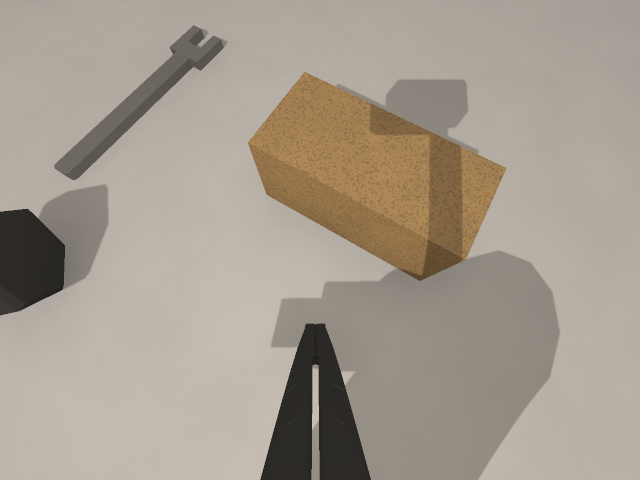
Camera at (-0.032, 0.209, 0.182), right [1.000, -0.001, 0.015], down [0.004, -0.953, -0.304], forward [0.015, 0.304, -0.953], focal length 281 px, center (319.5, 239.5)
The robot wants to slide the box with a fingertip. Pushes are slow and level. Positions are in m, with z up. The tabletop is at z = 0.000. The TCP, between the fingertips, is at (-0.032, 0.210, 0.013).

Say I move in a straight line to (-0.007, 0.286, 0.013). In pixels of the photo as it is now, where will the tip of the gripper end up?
(355, 207)

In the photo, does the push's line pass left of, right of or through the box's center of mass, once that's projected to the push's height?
Through it

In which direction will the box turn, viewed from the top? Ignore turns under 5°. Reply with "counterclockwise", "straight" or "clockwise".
straight
